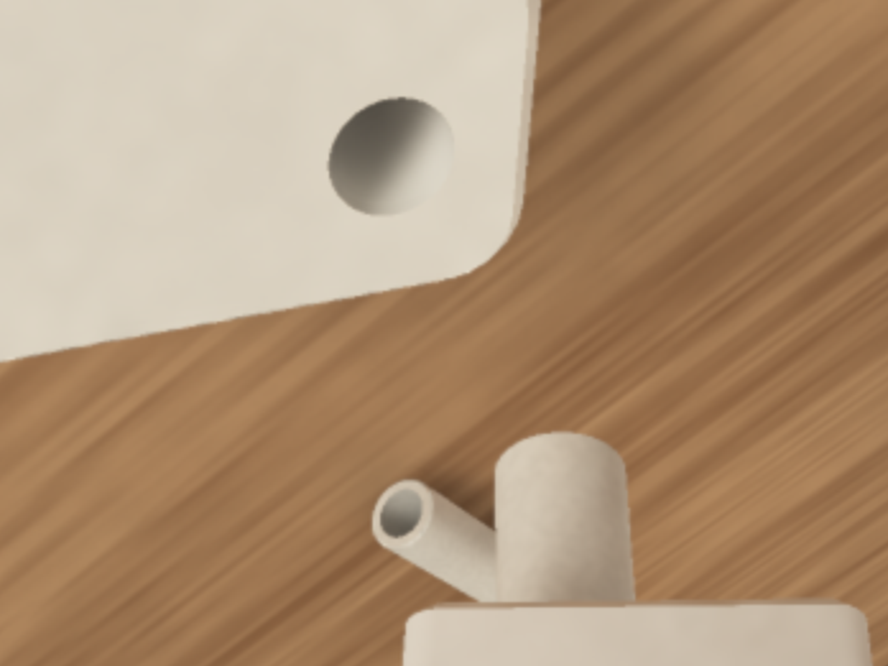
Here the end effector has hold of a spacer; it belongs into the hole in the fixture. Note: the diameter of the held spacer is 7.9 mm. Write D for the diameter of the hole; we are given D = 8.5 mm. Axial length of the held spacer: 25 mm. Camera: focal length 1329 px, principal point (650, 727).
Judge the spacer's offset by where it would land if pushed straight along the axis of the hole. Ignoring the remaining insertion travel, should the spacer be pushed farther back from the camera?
No.
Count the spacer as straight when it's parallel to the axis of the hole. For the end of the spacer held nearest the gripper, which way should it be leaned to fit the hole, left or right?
right
